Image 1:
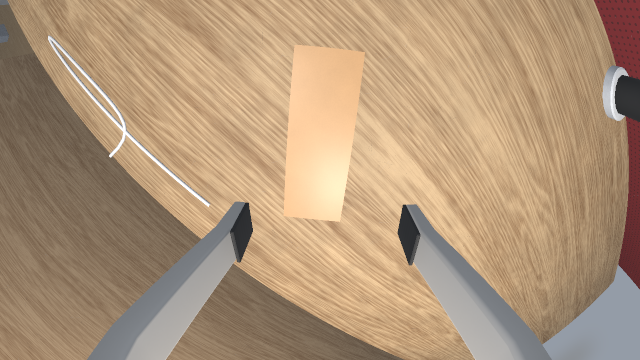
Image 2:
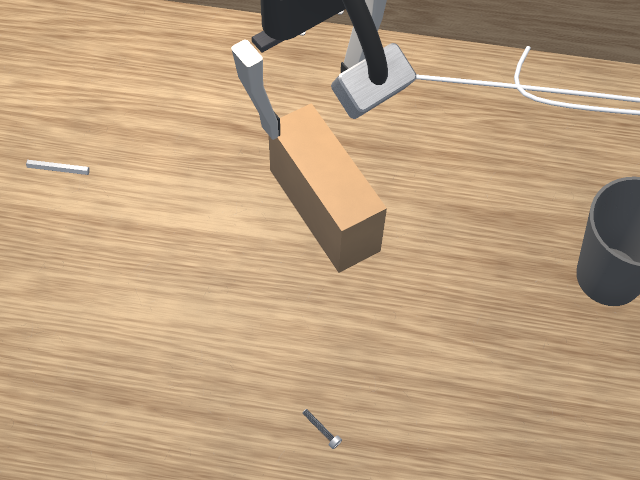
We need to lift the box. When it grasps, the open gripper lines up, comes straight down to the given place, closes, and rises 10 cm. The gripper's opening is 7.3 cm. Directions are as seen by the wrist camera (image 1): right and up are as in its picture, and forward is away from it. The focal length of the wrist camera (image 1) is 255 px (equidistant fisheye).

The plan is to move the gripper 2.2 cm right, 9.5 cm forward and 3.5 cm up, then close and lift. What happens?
A finger hits the box on the way in.
